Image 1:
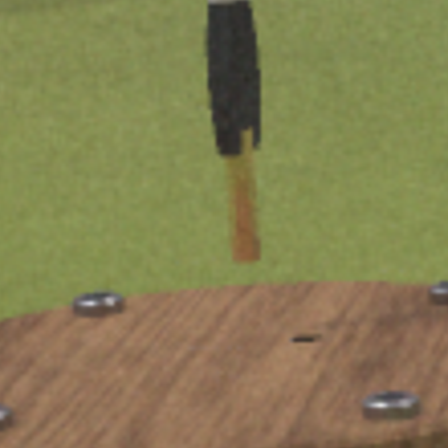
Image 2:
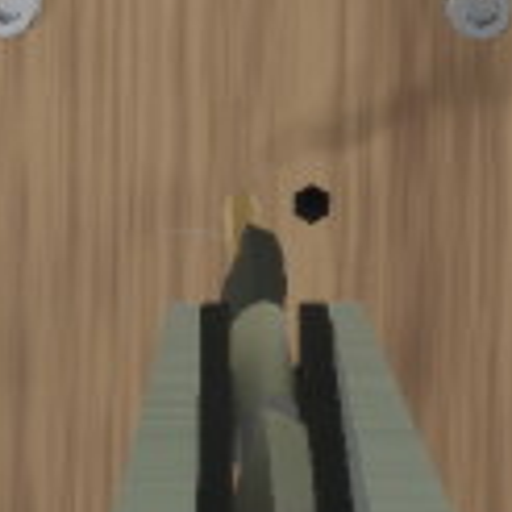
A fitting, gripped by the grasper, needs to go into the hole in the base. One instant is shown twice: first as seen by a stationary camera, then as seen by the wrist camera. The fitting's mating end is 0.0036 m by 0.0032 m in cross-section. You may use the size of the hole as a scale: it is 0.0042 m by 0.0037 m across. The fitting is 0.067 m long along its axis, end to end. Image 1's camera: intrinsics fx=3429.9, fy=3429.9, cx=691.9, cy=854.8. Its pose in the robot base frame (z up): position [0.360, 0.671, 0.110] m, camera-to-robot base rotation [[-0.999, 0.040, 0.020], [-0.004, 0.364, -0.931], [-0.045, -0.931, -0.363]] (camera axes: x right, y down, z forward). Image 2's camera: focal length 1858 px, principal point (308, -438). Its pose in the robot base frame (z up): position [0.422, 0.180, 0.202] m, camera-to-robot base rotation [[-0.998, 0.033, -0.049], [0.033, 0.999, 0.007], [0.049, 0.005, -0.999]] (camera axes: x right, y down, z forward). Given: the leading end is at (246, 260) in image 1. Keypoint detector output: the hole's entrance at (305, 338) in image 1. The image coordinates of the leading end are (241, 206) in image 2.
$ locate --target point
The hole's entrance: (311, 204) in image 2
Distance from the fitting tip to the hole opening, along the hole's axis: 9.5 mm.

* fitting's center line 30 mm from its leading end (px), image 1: (230, 16)
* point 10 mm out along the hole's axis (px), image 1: (298, 260)
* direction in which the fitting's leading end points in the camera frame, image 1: [0.02, 0.94, 0.35]
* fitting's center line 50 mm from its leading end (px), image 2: (268, 451)
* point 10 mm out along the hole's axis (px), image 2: (317, 240)
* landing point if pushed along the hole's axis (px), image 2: (240, 172)
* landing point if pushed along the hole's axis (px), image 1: (253, 335)

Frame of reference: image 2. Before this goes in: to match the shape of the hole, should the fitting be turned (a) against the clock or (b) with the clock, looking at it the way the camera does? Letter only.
a

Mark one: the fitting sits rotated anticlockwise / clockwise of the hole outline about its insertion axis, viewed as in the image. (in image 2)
clockwise

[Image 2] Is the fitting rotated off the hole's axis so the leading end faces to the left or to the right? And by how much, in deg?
left, 1.4°

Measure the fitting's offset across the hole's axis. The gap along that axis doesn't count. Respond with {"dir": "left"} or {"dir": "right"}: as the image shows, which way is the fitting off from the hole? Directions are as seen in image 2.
{"dir": "left"}

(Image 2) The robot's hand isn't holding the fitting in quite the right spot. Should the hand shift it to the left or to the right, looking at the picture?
It should shift it to the right.

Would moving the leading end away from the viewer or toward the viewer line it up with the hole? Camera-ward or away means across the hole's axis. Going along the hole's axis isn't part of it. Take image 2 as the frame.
away

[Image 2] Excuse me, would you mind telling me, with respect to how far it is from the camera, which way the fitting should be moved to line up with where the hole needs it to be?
Farther from the camera
